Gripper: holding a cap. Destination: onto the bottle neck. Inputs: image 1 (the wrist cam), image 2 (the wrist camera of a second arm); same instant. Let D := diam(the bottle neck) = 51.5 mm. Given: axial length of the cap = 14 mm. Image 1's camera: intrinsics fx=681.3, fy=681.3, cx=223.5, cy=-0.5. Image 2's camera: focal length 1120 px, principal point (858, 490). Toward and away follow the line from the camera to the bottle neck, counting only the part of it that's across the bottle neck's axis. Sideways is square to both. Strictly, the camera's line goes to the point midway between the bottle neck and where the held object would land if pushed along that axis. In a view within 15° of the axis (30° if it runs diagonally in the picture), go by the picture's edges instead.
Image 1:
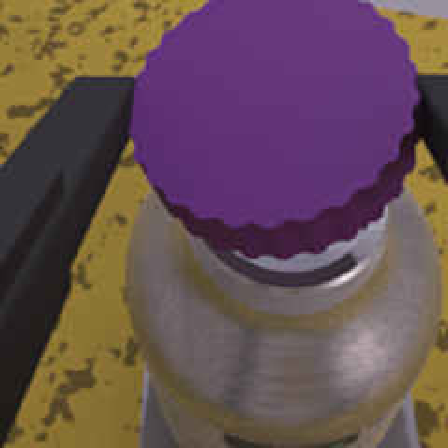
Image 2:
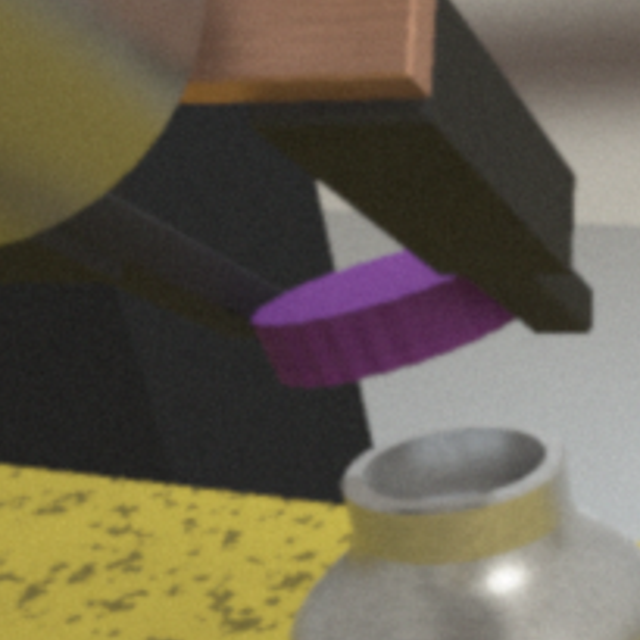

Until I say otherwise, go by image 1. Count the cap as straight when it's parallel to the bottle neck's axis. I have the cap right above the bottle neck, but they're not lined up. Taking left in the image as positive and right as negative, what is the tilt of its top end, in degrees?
12.0°
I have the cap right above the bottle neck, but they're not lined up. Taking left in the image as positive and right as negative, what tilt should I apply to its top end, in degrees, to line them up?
-12.0°
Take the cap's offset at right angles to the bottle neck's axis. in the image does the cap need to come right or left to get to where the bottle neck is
right
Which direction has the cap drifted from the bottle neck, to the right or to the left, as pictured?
It has drifted to the left.
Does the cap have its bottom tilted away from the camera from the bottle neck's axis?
yes
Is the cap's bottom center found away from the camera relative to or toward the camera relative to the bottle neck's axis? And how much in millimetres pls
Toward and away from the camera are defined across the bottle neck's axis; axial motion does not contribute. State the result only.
toward, 4 mm
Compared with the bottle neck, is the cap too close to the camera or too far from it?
Too close
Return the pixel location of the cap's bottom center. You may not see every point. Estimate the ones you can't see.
(279, 124)
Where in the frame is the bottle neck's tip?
(287, 187)
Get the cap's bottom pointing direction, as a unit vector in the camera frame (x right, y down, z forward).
[0.24, 0.67, 0.70]
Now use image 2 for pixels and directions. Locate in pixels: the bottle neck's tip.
(456, 461)
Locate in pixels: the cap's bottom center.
(411, 334)
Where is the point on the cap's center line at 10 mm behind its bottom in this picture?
(393, 291)
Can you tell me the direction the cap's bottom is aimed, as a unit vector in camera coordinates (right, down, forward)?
[0.22, 0.87, 0.44]
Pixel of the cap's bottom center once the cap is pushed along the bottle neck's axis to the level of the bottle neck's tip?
(437, 468)
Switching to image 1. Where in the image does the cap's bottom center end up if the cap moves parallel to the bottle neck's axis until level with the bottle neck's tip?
(274, 201)
